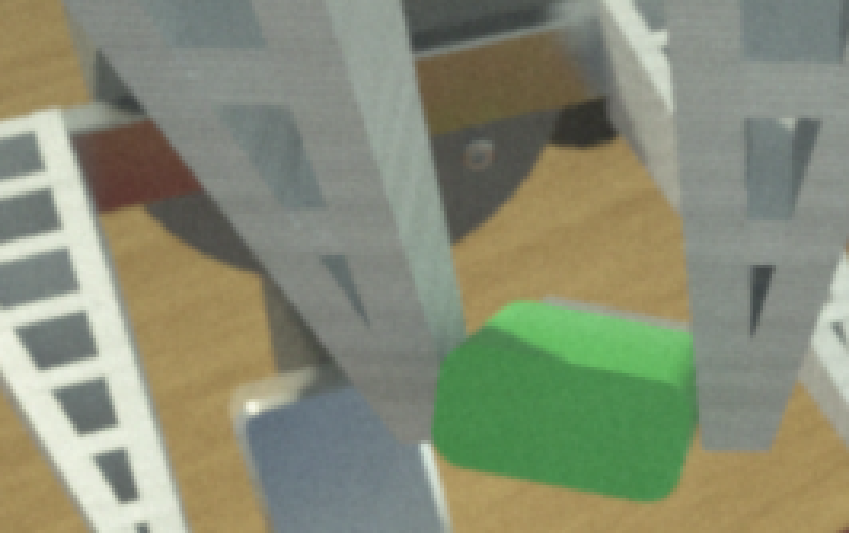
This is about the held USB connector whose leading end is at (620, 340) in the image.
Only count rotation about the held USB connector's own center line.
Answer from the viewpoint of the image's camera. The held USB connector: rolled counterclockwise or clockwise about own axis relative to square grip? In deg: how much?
Clockwise, 10 degrees
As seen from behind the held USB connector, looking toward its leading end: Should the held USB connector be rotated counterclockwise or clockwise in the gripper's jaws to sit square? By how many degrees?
Counterclockwise, 10 degrees
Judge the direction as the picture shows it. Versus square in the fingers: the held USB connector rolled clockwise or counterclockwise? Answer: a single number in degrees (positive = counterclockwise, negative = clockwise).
-10
